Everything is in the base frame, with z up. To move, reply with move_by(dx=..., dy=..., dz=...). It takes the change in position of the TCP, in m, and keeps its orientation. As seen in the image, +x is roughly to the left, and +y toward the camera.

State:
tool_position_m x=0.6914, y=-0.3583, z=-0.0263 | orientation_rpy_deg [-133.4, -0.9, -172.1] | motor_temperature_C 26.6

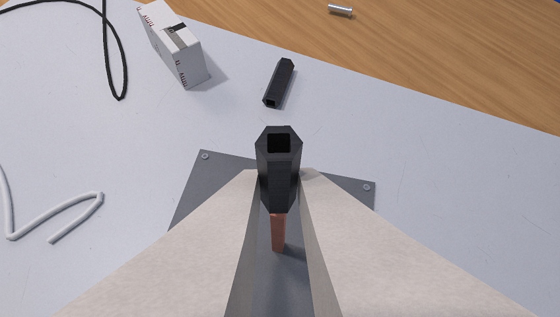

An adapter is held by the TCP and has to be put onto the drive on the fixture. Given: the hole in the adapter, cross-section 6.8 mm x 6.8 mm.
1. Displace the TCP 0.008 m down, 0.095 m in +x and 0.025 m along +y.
move_by(dx=0.0950, dy=0.0250, dz=-0.0080)

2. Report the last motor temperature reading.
26.6 C

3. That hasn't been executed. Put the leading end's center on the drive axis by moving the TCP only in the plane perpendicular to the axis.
move_by(dx=-0.0001, dy=0.0001, dz=0.0000)
